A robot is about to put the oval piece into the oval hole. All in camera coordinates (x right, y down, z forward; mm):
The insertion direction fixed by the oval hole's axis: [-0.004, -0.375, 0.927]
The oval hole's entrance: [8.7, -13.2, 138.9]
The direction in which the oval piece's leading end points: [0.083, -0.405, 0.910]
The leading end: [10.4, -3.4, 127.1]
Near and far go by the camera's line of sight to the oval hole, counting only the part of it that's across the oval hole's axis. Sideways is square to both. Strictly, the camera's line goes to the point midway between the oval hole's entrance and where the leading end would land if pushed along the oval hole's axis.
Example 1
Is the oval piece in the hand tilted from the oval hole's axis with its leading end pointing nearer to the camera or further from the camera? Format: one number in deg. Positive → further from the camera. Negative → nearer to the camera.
-1
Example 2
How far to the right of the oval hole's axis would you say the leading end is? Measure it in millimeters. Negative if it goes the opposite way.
0.6
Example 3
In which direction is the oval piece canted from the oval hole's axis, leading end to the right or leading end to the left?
right
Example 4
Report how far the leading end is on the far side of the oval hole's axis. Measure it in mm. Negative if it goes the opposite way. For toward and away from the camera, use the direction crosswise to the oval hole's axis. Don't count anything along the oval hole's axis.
4.8
